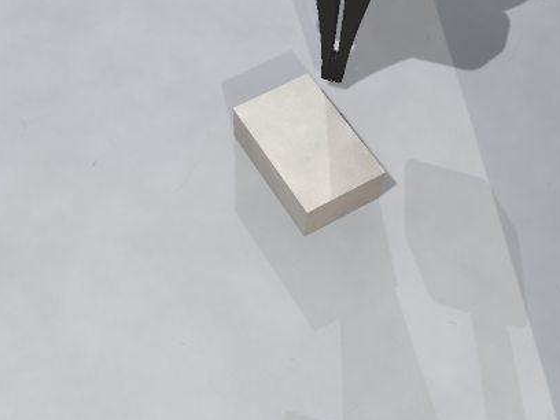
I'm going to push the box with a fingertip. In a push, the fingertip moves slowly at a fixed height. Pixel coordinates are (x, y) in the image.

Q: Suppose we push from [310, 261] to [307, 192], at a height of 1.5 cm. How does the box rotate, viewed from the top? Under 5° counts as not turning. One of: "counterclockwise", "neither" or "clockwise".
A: neither
